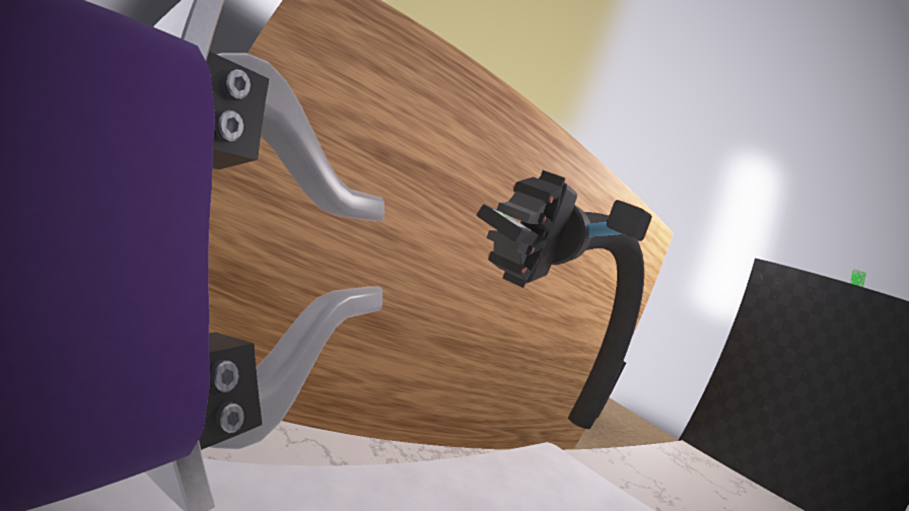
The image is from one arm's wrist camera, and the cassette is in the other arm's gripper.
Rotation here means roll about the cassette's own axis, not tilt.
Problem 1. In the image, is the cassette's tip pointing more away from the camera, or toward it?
Toward

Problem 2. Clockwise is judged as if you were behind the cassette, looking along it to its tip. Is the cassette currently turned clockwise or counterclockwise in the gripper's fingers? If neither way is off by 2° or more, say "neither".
Counterclockwise
